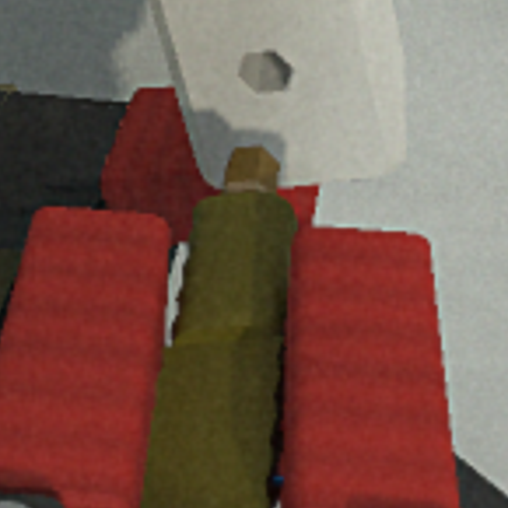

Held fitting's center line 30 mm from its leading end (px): [206, 504]
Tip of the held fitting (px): [252, 164]
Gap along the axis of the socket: 11.9 mm
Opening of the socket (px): [265, 74]
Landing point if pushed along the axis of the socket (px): [265, 74]
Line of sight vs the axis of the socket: 39 deg
